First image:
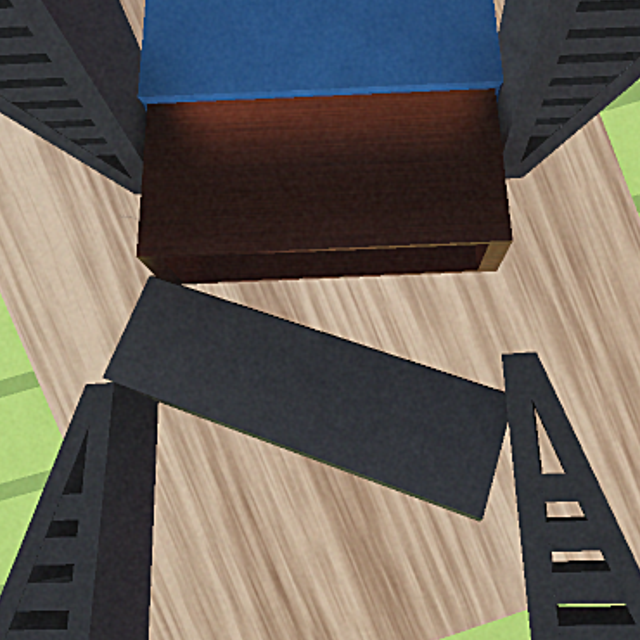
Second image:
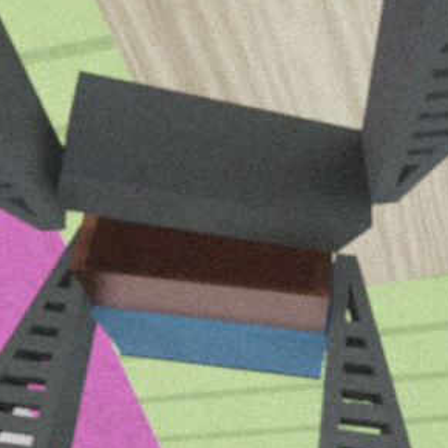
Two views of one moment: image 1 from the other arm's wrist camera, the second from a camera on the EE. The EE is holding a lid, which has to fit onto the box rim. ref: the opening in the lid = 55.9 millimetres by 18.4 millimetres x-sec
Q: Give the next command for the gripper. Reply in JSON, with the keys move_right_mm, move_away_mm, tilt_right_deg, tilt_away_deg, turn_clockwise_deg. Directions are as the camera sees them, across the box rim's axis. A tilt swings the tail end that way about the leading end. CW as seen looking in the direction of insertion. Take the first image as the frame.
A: {"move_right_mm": -0.4, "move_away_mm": -8.5, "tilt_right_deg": 21, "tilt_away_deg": 0, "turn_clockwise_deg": 6}
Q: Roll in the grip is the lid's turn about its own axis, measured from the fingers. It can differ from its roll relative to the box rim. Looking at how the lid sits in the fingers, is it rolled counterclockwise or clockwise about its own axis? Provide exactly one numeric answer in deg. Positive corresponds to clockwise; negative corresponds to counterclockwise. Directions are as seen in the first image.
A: 7
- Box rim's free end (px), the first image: (327, 264)
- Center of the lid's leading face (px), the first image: (332, 345)
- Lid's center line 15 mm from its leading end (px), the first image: (298, 439)
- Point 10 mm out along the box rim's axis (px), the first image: (329, 329)
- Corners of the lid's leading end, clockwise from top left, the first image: (149, 274), (515, 394), (507, 415), (190, 308)
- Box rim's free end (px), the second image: (203, 244)
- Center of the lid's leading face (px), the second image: (205, 185)
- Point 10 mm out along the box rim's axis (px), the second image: (198, 225)
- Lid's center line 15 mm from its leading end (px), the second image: (226, 154)
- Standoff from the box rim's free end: 11.1 mm
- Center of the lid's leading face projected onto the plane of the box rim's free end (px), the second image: (209, 209)
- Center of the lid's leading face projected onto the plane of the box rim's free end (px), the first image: (330, 278)
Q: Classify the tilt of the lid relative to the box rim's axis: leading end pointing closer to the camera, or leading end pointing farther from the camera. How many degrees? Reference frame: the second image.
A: Farther, 8°
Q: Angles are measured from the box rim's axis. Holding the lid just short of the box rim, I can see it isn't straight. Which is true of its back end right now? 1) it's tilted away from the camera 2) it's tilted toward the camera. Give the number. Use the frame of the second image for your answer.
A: 2
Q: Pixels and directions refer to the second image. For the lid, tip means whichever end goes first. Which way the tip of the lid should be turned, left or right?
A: It should be turned to the right.
